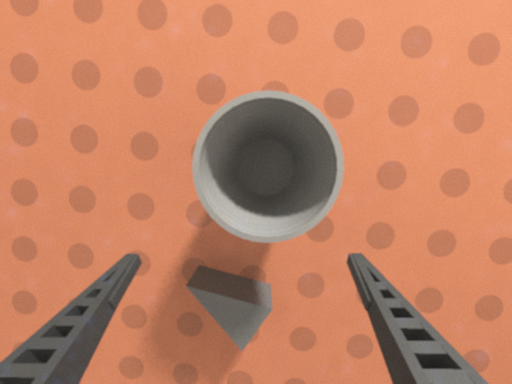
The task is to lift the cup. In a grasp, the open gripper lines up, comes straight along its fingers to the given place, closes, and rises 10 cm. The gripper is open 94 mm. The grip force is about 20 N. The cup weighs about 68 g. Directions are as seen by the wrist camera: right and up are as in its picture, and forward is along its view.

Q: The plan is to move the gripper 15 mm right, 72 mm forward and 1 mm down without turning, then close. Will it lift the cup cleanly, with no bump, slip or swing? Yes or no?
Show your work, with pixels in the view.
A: Open fingertips: (206, 232) and (330, 232)
Their height above the table: 43 mm
Way in: clear.
Between the pads: nothing. They close 12 mm to the side of it.
Answer: No

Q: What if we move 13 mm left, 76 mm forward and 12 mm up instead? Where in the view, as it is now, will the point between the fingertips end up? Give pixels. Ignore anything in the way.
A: (231, 214)
